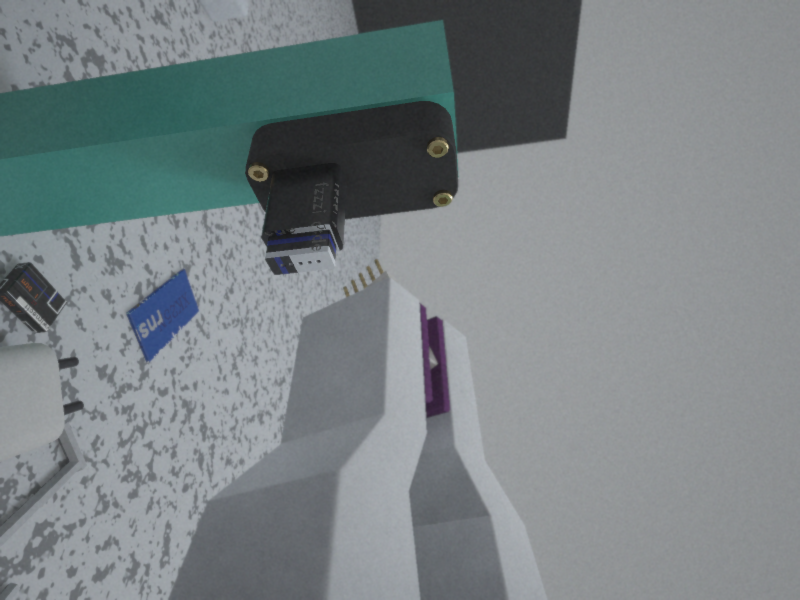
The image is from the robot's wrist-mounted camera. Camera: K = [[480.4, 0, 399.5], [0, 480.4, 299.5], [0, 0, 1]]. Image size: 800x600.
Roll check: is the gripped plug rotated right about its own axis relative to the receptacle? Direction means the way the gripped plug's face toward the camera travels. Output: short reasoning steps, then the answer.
Across its tip, its midline runs from (343, 288) to (377, 259)
Matched to the receptacle, that would run from (338, 282) to (382, 266)
So it's rolled about 28° left
Final answer: No
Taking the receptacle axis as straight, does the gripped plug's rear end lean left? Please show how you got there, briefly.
Tip at (360, 274)
10 mm back along its center line: (371, 301)
If it were straight, that would be at (359, 309)
The difference has a component of 11.0 px right
At about 4.47 px/mm, that's 11.0 / 4.47 = 2.5 mm
Its rear end leans asin(2.5 / 10) = 14° that way, so its tip points left
Final answer: No
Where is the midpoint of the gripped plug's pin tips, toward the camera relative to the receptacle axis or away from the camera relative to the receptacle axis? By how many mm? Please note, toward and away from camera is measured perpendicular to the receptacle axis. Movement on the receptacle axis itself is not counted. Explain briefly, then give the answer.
Tip at (360, 274), receptacle at (300, 263)
Gap along the axis ≈ 14.1 mm
Pushed straight in, it lands at (361, 229)
Its miss has a component of 39.1 px toward the camera
Scale that way ≈ 2.45 px/mm
Offset = 39.1 / 2.45 = 16.0 mm
Final answer: Toward, 16.0 mm
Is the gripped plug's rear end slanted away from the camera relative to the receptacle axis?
No
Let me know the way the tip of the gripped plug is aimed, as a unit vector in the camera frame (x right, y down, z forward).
[-0.31, -0.64, 0.70]
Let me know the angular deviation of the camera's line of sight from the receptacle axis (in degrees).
52°
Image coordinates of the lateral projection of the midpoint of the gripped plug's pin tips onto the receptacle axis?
(295, 306)
